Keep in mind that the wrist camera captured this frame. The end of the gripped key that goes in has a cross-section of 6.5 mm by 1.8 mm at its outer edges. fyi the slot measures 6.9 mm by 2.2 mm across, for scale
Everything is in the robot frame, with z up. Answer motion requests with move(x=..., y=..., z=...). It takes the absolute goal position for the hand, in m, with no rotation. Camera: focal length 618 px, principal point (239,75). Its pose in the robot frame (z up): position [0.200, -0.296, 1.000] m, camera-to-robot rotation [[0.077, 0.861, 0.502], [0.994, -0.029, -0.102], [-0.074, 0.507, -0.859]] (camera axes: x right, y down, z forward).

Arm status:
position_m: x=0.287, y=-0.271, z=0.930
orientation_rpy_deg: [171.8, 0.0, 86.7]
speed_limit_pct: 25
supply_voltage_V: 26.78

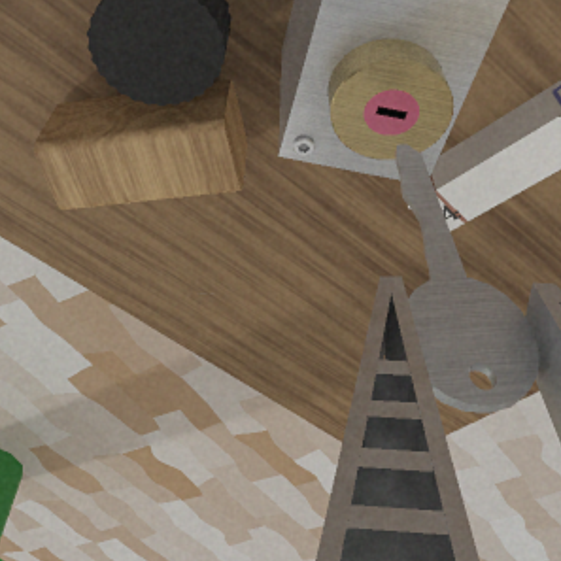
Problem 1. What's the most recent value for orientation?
[171.8, 0.0, 86.7]
